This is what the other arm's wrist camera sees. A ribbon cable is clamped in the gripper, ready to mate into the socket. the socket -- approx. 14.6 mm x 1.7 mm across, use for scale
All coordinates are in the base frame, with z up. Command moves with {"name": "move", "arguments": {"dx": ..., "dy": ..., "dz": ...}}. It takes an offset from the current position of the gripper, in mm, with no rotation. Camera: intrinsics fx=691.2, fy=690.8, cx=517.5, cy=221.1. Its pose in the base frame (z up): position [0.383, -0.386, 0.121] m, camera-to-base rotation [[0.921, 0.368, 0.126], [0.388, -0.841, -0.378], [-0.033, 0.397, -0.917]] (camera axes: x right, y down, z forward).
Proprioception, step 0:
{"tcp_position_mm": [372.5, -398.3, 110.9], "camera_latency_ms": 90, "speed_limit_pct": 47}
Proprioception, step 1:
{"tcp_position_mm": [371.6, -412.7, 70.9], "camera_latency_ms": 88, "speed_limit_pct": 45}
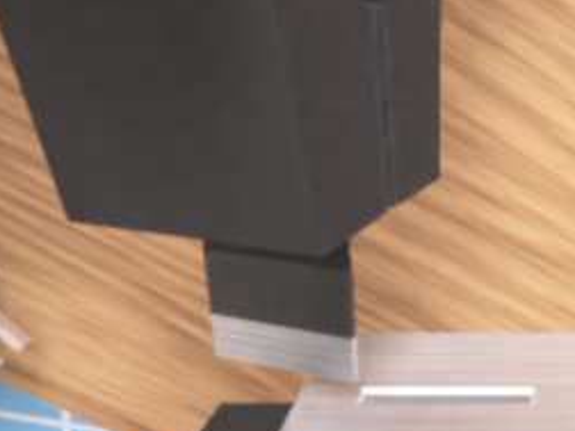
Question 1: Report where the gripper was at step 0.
[372.5, -398.3, 110.9]
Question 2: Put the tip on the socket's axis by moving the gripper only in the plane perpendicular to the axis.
{"name": "move", "arguments": {"dx": 12.6, "dy": 5.3, "dz": -0.4}}
